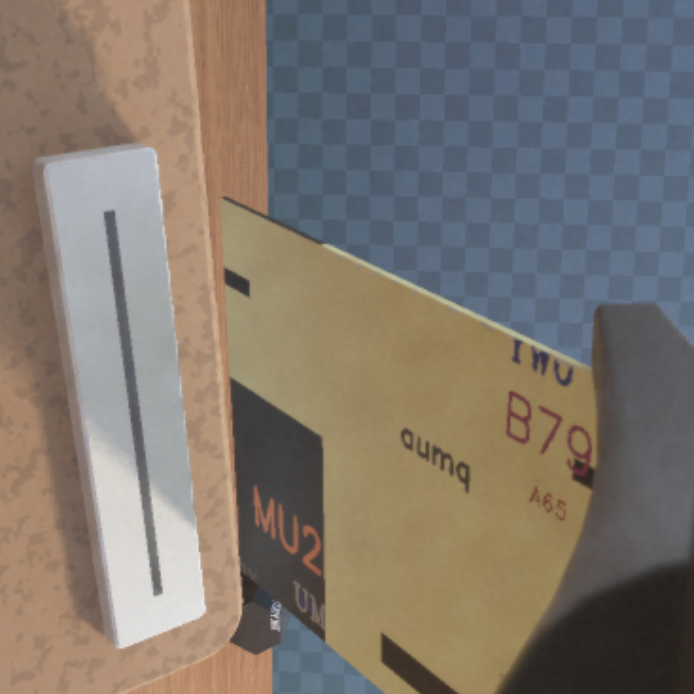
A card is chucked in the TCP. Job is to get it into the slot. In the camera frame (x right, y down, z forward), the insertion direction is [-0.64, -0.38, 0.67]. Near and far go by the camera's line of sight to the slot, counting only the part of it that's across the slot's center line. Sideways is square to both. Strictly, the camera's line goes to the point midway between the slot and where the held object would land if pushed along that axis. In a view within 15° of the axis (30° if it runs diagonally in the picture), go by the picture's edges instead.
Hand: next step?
Tilt the card's back end 2.3° up in the image, pivoting on its tip. Move the card 9 mm down in the image and 9 mm closer to the camera. Then push it straight in.
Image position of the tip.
(233, 397)
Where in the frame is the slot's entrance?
(135, 419)
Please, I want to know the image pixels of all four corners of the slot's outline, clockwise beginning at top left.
(104, 219), (115, 216), (162, 588), (153, 592)
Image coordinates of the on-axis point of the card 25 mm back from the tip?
(338, 469)
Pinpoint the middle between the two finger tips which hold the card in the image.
(602, 626)
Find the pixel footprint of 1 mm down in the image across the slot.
7.7
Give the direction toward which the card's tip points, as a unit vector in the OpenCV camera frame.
[-0.62, -0.42, 0.67]
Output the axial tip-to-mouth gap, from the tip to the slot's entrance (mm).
4
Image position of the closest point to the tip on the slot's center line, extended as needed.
(149, 428)
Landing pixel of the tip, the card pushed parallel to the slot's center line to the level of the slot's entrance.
(218, 389)
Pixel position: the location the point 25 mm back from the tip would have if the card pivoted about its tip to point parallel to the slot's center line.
(342, 461)
